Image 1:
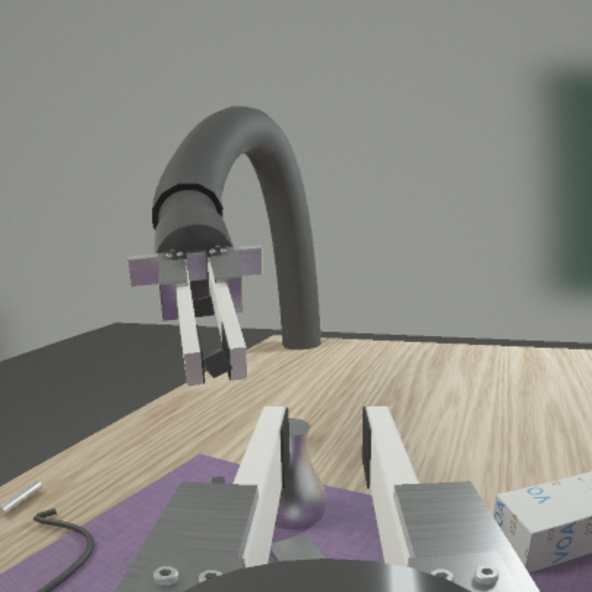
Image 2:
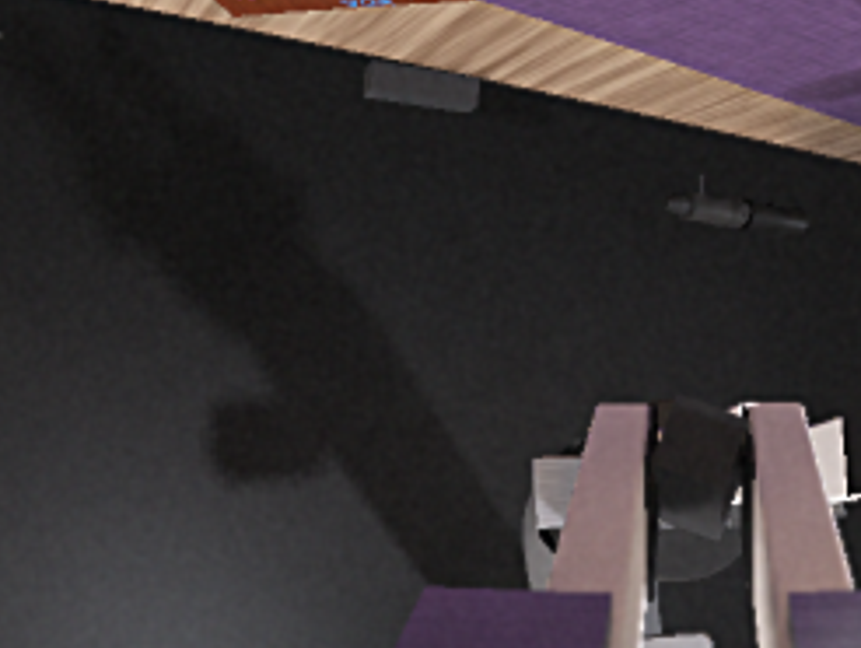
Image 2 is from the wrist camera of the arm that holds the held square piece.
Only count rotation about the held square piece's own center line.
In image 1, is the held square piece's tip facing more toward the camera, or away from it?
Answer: Toward

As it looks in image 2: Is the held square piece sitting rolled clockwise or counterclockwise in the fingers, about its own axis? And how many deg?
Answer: Clockwise, 20°

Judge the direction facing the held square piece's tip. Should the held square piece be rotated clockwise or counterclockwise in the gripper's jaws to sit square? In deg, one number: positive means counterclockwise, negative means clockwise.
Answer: -20
